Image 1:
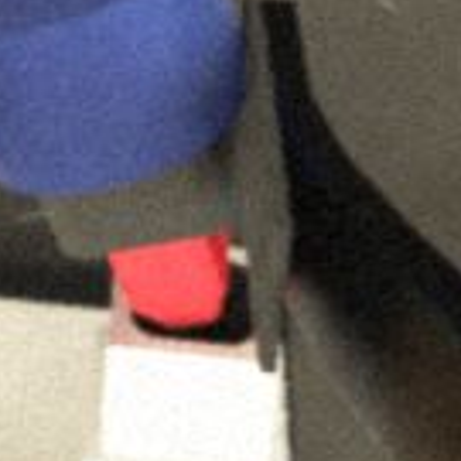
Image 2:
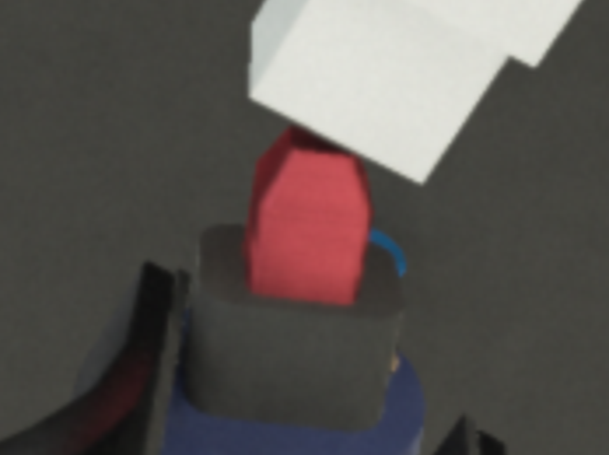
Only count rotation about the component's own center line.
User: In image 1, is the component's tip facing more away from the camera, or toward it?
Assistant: away
